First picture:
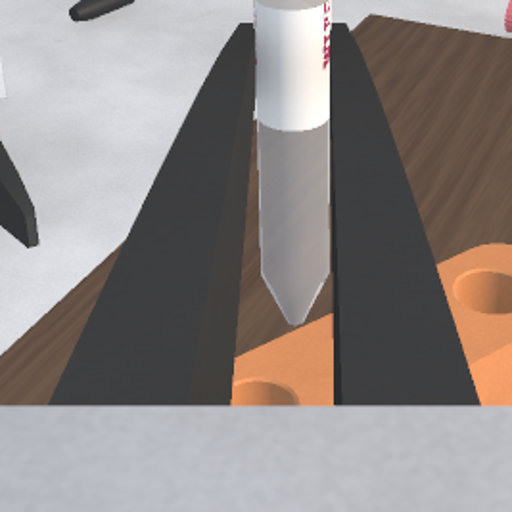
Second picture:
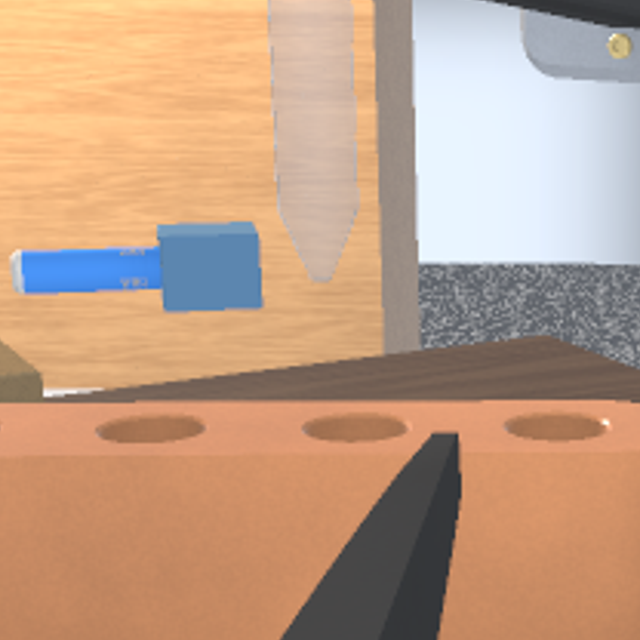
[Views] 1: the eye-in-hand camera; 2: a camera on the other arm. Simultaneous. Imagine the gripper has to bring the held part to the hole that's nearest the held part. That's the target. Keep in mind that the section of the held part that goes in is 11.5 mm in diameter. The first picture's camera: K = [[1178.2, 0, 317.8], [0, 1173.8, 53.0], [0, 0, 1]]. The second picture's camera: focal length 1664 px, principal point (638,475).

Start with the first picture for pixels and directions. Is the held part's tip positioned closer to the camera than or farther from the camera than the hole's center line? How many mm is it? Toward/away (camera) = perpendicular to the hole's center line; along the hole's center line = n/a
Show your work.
The first picture: leading end at (295,320), hole at (255,407)
The second picture: leading end at (321,279), hole at (357,426)
Let g be the gap along the axis, d the offset away from the first picture's camera, and s the offset to the right in the first picture
s ≈ 7.3 mm
In the first picture it looks 14.0 mm out along the axis: 0.75 g + 0.66 d - 0.01 s = 14.0
In the second picture it looks 21.6 mm out along the axis: 0.96 g - 0.21 d + 0.17 s = 21.6
Solving: g = 20.7 mm, d = -2.2 mm
=> 2.2 mm closer
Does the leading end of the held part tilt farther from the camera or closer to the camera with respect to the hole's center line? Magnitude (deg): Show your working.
If it were straight, the held part would be seen about 52° from end-on
It's seen about 52° from end-on
Its top leans 52 - 52 = 0°
=> 0°
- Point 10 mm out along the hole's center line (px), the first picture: (254,363)
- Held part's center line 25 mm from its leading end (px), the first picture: (294,196)
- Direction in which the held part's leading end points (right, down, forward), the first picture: [0.00, 0.91, 0.42]
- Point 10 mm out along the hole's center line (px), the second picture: (354,360)
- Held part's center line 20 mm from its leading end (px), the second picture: (315,140)
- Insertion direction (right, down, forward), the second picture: [-0.02, 0.95, 0.30]
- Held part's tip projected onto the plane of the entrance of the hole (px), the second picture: (326,416)
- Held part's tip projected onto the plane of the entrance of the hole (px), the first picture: (296,413)
